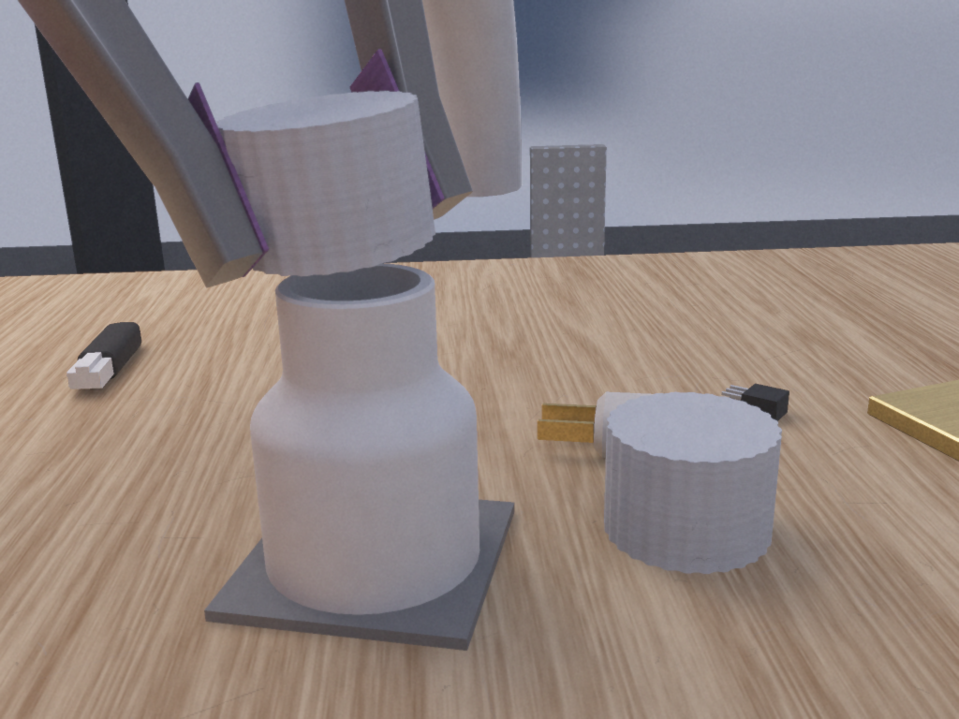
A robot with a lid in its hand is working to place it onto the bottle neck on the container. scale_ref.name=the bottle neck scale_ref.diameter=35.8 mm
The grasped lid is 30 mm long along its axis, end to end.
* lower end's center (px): (340, 243)
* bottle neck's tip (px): (355, 282)
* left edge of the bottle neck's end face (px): (278, 286)
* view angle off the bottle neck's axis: 75°
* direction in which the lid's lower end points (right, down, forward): [0.11, 0.91, 0.40]
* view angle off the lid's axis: 74°
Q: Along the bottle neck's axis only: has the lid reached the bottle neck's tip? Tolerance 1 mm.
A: no
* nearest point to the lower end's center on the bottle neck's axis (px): (353, 248)
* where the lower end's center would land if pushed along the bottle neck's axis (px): (343, 277)
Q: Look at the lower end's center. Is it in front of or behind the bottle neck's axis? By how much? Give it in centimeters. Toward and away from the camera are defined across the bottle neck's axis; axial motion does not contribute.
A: behind, 0.47 cm
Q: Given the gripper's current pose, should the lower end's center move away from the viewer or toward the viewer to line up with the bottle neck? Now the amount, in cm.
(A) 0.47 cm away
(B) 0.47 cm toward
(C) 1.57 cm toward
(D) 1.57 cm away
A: B
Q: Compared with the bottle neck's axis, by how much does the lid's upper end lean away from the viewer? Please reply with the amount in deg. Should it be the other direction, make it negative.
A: -3
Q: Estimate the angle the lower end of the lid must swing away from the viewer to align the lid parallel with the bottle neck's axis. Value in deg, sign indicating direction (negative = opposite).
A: -3
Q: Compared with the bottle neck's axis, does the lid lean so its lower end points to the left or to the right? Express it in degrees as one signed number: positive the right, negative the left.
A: 6
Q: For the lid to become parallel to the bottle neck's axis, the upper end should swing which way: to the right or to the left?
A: right
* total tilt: 6°
